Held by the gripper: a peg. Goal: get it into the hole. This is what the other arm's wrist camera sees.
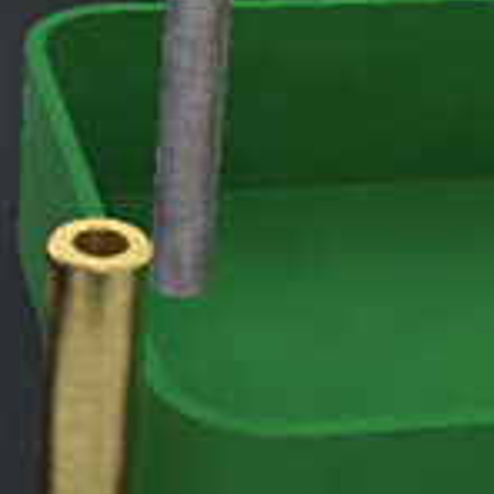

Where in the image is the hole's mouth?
[100, 243]
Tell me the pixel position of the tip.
[180, 283]
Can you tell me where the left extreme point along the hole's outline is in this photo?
[70, 241]
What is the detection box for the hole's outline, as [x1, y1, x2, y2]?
[70, 228, 129, 258]
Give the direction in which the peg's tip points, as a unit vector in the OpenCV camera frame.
[-0.05, 0.90, 0.44]
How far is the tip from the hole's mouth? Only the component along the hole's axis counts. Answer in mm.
5.5 mm
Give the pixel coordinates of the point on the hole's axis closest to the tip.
[103, 196]
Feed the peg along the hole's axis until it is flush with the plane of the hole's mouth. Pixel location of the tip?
[176, 331]
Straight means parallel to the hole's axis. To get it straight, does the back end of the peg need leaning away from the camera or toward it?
Toward the camera
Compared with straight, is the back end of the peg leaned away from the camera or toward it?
Away from the camera
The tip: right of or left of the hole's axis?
right
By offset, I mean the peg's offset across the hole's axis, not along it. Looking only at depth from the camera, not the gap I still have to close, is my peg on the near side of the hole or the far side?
It's on the near side.
